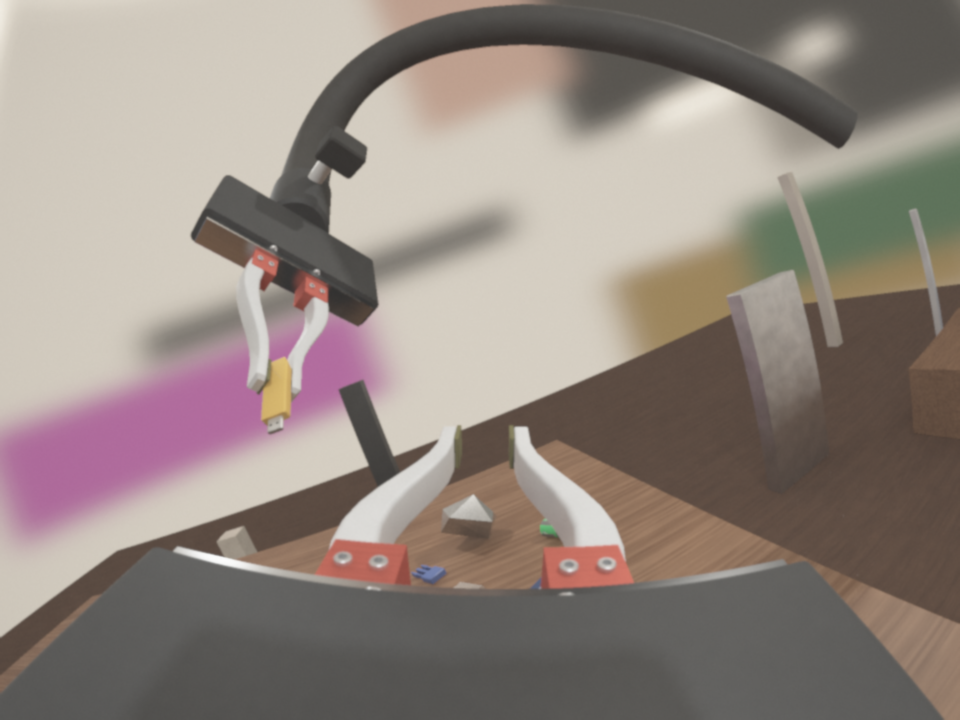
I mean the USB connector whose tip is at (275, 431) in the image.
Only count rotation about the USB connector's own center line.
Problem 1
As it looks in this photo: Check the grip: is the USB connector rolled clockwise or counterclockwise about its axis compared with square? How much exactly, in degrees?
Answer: clockwise, 31 deg

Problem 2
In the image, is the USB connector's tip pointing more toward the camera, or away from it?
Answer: toward

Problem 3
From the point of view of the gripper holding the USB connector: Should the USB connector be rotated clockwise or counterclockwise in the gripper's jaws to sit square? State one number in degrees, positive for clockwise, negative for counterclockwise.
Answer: 31

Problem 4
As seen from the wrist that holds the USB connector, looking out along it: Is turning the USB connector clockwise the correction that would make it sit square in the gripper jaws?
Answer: yes
